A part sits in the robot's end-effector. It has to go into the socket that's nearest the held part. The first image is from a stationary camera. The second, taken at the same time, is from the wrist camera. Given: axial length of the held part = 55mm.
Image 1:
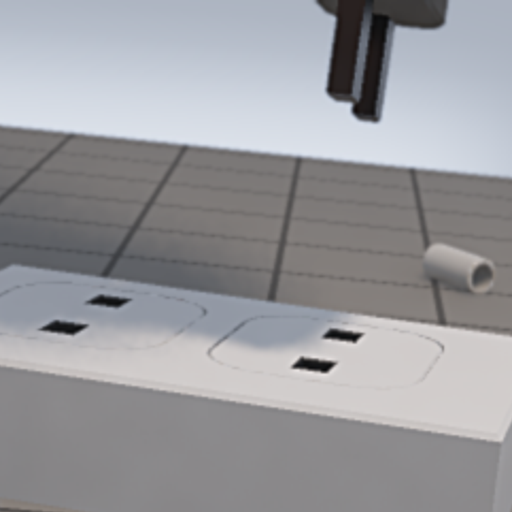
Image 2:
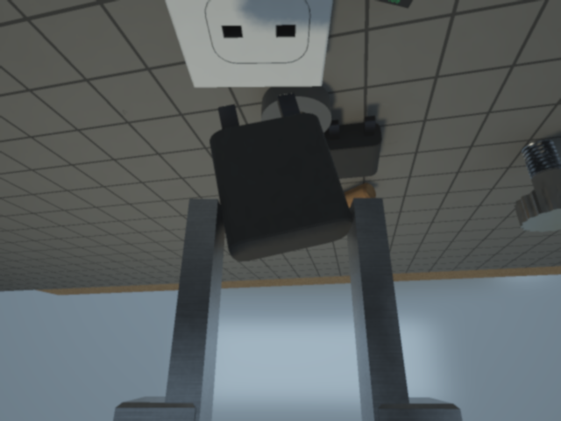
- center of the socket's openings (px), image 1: (329, 349)
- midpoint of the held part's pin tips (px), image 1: (353, 110)
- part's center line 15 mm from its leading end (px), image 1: (368, 10)
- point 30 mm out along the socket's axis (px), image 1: (348, 158)
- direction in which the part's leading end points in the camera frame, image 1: [-0.15, 0.98, 0.09]
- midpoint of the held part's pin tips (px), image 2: (256, 102)
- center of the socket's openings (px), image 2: (259, 31)
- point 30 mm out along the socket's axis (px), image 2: (256, 87)
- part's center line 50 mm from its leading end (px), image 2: (287, 226)
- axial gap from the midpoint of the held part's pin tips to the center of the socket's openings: 37.1 mm
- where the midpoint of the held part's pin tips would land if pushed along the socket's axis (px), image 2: (259, 31)
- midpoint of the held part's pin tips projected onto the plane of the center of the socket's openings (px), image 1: (329, 349)
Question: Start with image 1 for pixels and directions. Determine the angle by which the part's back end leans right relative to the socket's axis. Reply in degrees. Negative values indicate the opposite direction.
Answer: 3
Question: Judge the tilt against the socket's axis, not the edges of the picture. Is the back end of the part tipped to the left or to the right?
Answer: right
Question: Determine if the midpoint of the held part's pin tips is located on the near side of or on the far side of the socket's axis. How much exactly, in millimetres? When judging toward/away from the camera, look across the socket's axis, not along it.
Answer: 0.0 mm
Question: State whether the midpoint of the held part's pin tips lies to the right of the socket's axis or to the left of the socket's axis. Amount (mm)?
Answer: right, 0.1 mm
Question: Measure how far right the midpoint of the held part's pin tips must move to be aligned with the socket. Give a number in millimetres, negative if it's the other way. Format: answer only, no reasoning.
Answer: -0.1
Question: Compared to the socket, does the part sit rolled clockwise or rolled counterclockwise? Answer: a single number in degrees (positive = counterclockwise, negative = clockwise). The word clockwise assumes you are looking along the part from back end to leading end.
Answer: 0
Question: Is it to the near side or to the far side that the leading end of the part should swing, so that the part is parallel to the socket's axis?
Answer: far side
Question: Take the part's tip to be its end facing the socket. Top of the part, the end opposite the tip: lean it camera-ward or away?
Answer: Camera-ward
